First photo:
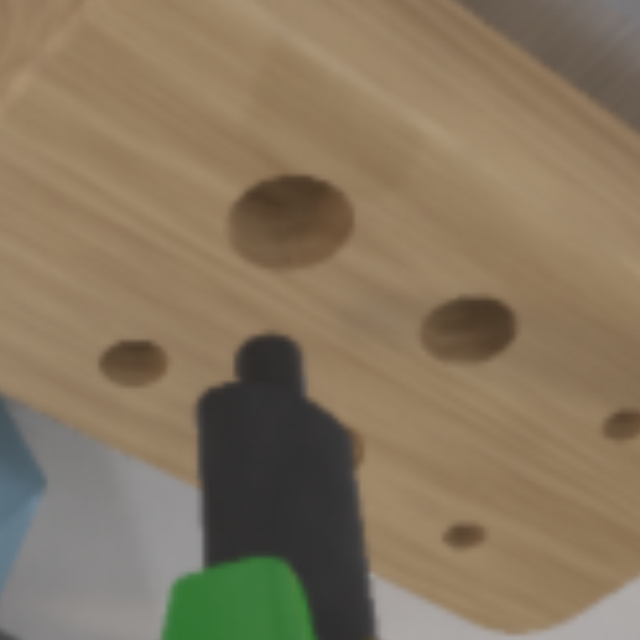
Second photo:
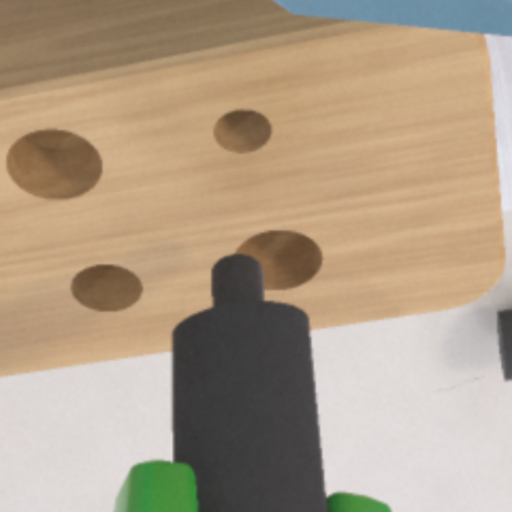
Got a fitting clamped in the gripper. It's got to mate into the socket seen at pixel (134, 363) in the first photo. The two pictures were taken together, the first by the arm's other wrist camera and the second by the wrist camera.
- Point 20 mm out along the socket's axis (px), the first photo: x=137, y=525
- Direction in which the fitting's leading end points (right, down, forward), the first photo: [-0.02, -0.73, 0.68]
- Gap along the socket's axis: 8 mm

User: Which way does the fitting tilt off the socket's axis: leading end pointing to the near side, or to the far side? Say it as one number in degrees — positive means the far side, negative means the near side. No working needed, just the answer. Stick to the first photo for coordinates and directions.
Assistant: 1
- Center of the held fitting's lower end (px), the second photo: x=236, y=270
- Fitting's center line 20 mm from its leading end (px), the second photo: x=243, y=406
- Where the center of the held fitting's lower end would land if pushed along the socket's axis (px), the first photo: x=262, y=295
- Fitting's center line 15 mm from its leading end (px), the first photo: x=280, y=482
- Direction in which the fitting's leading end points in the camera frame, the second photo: [0.00, -0.76, 0.65]
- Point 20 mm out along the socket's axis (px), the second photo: x=248, y=260
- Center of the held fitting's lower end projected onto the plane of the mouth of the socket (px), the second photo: x=234, y=222

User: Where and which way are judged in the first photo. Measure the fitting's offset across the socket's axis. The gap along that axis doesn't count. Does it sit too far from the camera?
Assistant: No.

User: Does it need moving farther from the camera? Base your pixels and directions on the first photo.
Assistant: Yes.
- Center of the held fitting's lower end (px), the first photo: x=268, y=356
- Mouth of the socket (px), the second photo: x=242, y=131

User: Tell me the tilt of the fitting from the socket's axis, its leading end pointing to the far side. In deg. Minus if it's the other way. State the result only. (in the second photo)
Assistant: 0
